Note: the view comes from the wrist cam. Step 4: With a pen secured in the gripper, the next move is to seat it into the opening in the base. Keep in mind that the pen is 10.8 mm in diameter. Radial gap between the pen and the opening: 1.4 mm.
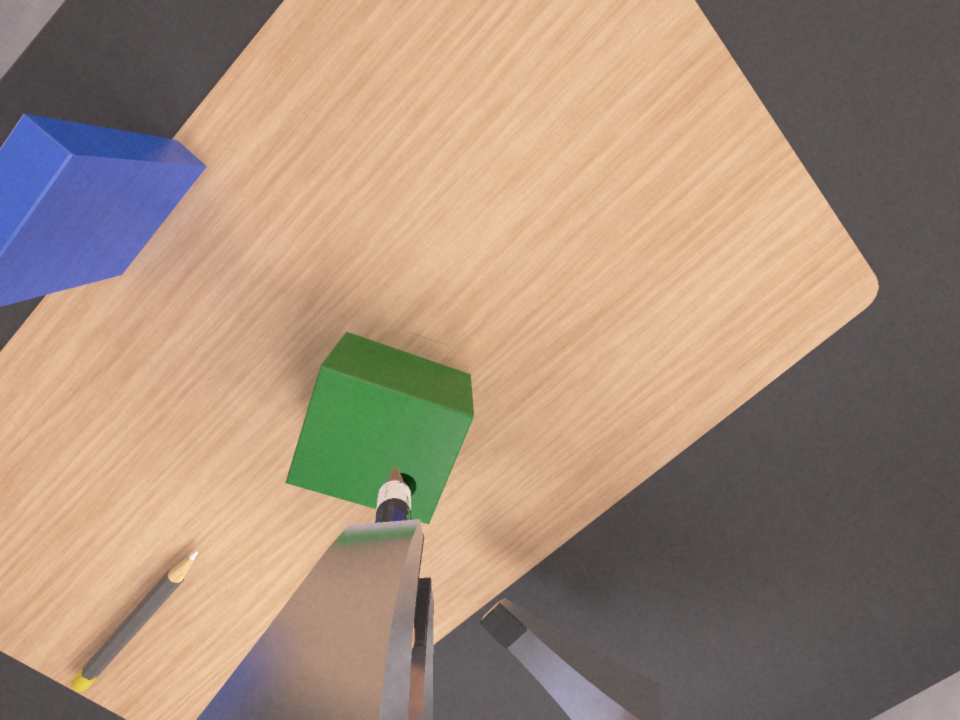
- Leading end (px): [395, 467]
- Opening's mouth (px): [401, 486]
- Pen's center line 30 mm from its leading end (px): [394, 504]
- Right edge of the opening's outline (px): [416, 488]
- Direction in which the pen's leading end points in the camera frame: [-0.15, -0.19, 0.97]
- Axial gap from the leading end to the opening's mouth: 24 mm
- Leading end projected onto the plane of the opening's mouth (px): [401, 437]

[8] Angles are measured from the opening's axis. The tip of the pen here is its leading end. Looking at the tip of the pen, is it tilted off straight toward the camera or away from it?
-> Away

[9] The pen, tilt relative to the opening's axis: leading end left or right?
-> Left

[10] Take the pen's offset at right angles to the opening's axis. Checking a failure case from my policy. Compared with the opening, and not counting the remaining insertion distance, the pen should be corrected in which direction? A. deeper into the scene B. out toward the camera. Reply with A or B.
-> A

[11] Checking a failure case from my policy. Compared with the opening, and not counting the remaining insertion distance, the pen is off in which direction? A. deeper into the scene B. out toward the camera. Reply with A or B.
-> B
